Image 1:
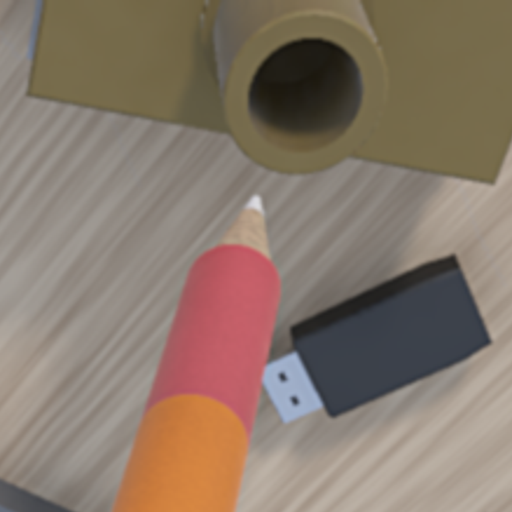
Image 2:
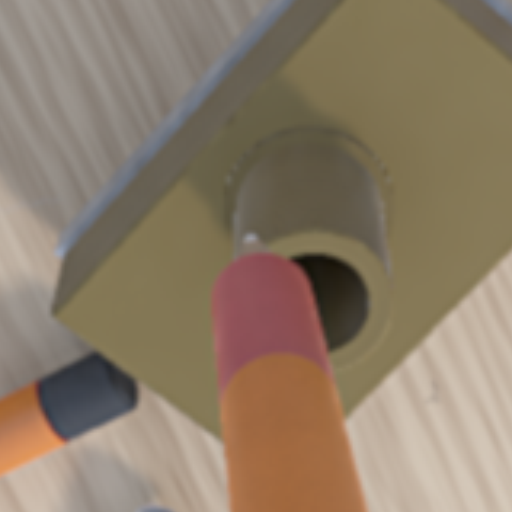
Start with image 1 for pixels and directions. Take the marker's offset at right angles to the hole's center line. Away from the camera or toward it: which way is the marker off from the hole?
away
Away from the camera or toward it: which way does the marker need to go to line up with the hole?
toward
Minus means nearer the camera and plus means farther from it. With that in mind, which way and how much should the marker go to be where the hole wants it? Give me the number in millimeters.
-11.2 mm
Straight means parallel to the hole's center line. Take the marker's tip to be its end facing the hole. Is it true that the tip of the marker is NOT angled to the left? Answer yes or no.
yes
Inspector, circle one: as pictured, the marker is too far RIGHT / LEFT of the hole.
Left
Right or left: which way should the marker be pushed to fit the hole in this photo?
It should be pushed to the right.
